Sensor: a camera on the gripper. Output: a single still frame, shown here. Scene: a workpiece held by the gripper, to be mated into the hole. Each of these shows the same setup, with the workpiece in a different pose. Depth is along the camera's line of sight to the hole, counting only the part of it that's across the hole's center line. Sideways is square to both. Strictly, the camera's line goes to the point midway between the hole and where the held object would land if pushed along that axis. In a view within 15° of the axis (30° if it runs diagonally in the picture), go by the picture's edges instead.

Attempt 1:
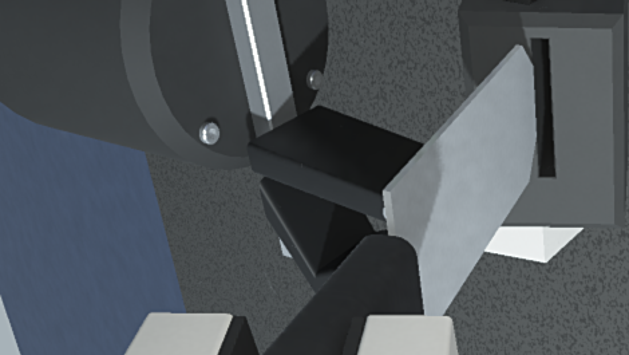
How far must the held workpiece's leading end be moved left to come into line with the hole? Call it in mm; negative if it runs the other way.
-2.3

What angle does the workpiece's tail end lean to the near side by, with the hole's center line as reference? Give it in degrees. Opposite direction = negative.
0.8

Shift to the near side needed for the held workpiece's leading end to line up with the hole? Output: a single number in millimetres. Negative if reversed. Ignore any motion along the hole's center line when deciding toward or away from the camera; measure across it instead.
-2.5

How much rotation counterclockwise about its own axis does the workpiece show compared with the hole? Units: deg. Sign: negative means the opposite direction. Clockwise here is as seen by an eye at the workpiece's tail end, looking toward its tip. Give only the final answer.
0.0

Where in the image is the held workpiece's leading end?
[533, 101]

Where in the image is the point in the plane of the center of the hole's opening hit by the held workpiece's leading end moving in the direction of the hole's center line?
[534, 96]

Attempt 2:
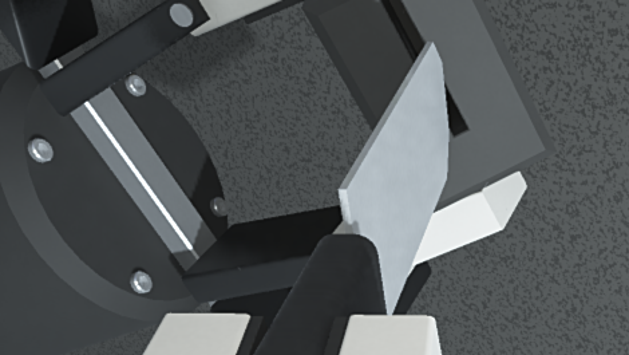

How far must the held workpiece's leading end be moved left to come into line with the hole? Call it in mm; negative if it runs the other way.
2.7

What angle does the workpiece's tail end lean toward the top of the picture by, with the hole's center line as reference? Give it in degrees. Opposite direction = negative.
-6.6

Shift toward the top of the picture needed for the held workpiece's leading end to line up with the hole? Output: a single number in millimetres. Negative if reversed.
5.5

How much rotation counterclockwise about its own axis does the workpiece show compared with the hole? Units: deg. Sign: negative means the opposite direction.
-23.0

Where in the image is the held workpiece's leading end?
[444, 98]

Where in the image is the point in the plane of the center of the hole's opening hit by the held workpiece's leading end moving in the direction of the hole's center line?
[443, 94]

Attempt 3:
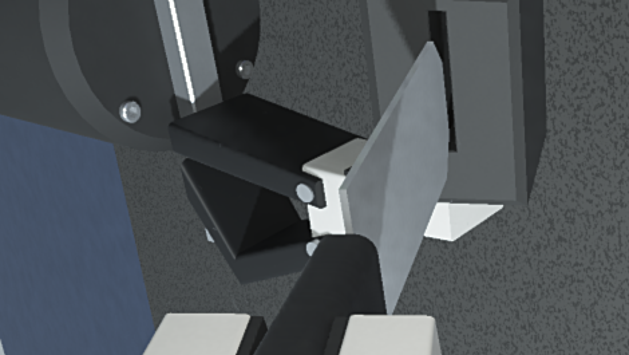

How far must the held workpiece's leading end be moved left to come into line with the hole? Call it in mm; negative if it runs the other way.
1.6

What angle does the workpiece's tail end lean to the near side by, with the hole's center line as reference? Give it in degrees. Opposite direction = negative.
0.5

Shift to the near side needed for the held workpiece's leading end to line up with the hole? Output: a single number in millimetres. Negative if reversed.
-1.4

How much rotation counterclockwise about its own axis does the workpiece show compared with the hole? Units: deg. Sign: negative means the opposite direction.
1.0

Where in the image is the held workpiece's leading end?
[444, 98]

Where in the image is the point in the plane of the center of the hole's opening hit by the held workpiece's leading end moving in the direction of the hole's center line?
[452, 82]
